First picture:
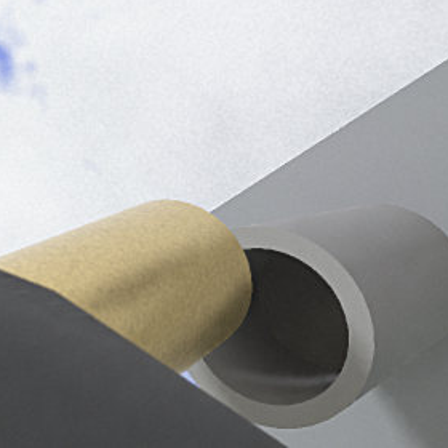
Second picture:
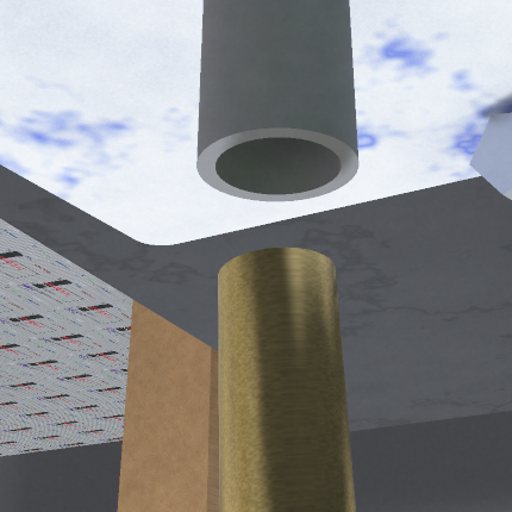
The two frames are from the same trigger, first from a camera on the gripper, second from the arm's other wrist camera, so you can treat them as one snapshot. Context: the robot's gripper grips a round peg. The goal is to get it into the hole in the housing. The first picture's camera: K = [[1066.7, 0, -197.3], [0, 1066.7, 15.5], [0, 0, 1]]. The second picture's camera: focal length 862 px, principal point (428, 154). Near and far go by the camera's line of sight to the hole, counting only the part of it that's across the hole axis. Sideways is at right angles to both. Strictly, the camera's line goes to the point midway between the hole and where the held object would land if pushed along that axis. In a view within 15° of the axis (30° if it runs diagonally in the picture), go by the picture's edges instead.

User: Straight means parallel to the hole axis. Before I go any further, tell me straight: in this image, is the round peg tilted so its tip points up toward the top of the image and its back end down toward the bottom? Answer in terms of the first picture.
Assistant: Yes
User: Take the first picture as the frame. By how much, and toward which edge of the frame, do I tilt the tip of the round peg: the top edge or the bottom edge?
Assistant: 6° toward the bottom edge
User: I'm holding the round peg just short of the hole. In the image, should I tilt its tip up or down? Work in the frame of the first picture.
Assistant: Down
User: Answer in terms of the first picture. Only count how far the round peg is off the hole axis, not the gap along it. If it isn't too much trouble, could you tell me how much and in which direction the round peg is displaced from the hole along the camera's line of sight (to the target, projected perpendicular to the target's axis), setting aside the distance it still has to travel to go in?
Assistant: 3.2 mm away from the camera
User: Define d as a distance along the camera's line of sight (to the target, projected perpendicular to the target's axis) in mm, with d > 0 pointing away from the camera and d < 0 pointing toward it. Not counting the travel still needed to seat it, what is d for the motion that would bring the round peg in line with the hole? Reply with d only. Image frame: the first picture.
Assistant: -3.2
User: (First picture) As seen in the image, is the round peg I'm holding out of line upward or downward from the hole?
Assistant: upward
